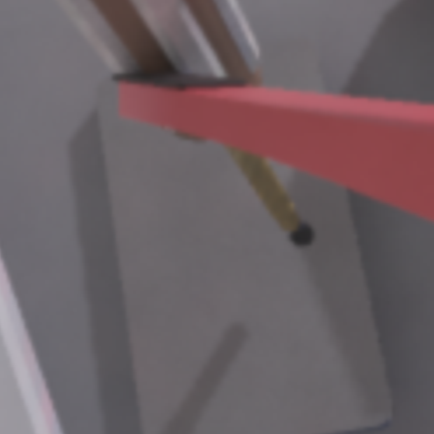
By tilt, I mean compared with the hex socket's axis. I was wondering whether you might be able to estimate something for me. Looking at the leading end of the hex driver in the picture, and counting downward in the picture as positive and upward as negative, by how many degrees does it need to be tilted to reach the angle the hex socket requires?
+2°

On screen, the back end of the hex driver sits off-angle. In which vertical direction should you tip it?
Up

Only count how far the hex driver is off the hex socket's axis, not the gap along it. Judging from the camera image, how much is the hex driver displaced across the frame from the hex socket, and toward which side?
1.2 mm toward the left

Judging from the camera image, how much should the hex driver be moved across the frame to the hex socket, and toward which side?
1.2 mm toward the right

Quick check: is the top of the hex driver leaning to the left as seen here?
Yes.

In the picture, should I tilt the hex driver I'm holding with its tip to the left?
Yes

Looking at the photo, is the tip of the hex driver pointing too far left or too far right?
It's pointing too far right.
